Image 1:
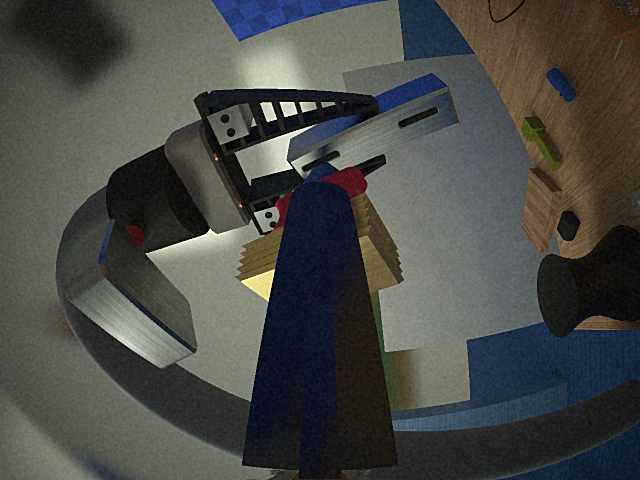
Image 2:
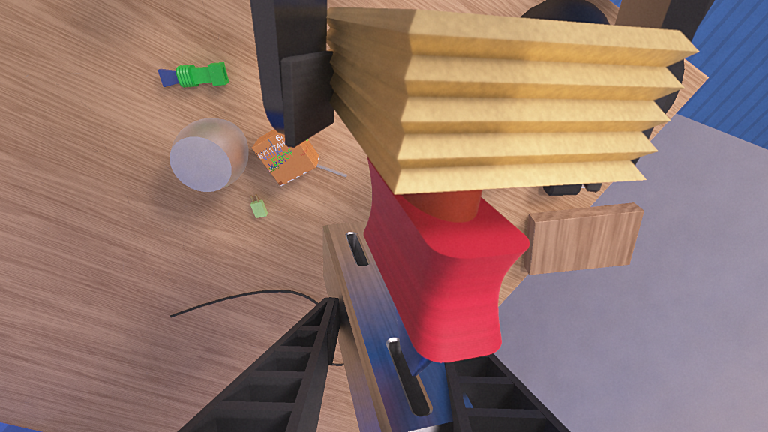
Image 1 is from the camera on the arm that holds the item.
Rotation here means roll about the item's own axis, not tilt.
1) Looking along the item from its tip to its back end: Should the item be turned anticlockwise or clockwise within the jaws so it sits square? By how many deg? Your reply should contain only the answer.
30° anticlockwise
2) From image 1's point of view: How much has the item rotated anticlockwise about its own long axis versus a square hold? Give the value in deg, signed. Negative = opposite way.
30
